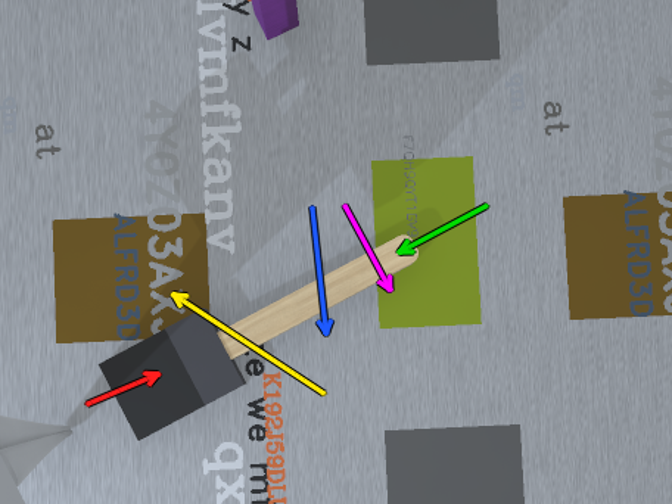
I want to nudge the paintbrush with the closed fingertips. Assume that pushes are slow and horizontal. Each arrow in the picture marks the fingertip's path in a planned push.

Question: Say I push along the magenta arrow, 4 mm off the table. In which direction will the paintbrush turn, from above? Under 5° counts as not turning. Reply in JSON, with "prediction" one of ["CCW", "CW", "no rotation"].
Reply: {"prediction": "CW"}

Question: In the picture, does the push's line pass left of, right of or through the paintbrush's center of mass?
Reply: Right of it

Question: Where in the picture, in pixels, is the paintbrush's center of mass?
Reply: [233, 342]

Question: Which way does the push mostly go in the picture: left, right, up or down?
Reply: down

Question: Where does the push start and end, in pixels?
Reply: From [345, 206] to [390, 289]
